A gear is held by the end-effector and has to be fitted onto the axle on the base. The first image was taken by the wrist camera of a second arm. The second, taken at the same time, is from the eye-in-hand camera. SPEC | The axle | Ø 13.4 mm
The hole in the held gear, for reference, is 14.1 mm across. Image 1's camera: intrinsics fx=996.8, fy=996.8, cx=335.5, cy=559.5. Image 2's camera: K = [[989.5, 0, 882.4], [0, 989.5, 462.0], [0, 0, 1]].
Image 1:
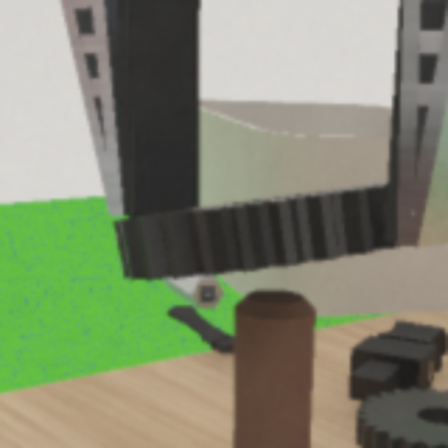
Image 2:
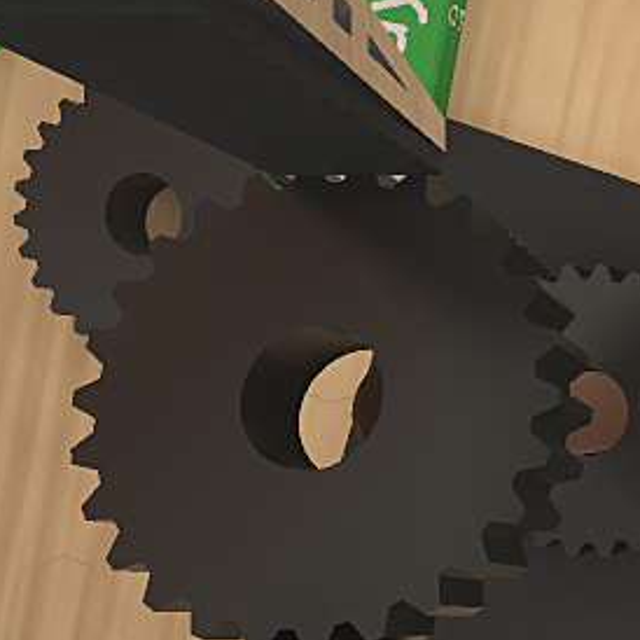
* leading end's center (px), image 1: (275, 256)
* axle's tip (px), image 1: (275, 296)
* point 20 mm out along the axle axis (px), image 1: (278, 163)
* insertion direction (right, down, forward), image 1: [-0.05, 0.88, 0.48]
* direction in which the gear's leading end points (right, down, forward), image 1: [0.12, 0.93, 0.36]
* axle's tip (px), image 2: (398, 416)
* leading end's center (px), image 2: (364, 415)
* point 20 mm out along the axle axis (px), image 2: (270, 419)
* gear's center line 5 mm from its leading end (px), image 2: (334, 405)
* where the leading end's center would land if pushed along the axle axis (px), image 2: (399, 415)
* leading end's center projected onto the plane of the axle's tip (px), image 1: (274, 296)
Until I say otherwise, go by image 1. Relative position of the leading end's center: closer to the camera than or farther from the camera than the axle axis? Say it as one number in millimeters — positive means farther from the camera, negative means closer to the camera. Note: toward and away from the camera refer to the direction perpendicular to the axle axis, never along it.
0.1
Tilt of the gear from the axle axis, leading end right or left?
right
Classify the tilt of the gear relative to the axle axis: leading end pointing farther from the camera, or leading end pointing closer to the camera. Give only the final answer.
closer
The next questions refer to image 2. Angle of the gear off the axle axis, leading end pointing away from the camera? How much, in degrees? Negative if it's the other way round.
1
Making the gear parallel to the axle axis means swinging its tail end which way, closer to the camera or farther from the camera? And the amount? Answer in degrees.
farther, 1°
